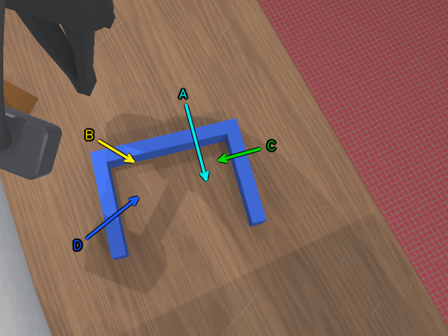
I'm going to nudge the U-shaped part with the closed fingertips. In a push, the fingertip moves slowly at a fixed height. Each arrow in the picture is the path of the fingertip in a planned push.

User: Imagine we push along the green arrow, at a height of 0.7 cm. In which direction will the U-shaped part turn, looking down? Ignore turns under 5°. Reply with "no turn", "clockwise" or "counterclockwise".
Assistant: no turn
